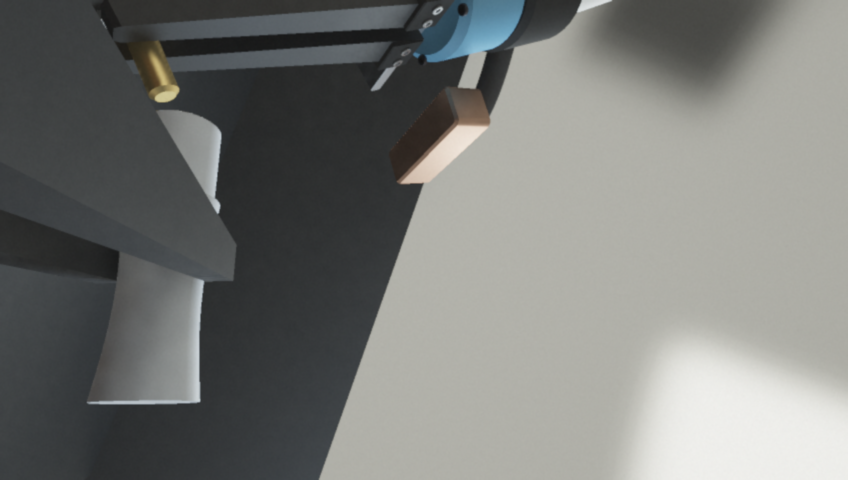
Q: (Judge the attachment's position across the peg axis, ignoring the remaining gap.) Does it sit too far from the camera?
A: No.

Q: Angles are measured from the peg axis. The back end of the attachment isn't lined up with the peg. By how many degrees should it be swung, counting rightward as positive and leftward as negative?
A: +25.2°

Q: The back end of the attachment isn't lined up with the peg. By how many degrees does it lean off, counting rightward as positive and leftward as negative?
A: -25.2°

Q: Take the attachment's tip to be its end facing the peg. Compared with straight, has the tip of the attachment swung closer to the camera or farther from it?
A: farther

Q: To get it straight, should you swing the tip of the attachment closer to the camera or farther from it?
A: closer

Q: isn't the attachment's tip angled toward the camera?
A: no
